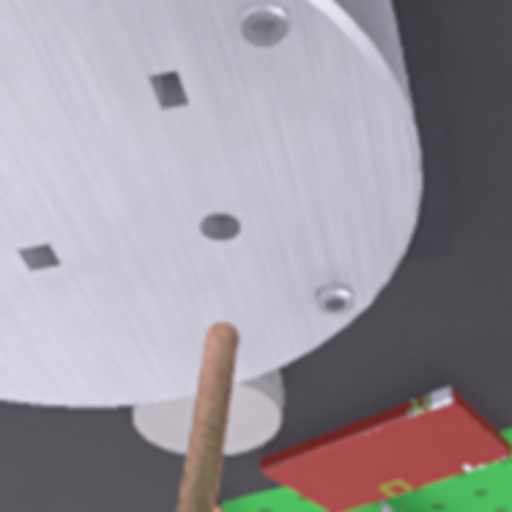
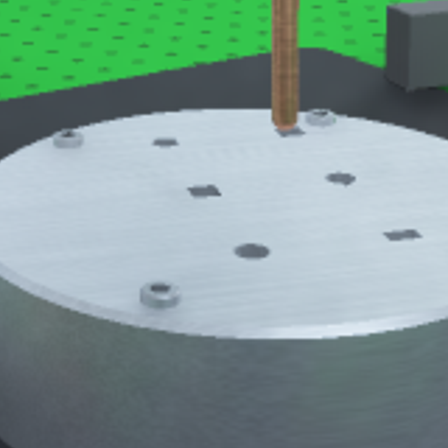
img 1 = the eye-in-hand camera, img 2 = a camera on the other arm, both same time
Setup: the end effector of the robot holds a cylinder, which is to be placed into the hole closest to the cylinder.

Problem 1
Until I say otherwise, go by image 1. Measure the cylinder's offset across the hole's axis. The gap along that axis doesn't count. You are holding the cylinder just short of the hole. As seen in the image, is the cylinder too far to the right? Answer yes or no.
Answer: Yes

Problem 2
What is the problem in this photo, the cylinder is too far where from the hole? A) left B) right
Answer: B

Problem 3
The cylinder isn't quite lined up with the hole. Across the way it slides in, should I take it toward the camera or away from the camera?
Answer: away

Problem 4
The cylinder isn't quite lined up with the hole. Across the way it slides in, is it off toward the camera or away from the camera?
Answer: toward

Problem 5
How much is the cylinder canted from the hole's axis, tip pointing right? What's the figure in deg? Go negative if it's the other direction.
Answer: 7
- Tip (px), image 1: [224, 324]
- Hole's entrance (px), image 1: [220, 227]
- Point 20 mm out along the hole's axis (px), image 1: [219, 329]
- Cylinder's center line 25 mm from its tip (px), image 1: [200, 482]
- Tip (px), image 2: [284, 130]
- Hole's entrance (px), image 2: [251, 251]
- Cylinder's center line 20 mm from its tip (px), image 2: [285, 18]
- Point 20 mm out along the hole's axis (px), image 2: [253, 146]
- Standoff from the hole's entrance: 23.2 mm
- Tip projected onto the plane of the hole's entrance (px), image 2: [282, 252]
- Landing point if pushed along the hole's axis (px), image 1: [224, 203]

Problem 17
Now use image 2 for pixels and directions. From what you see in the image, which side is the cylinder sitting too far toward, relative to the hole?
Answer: The right
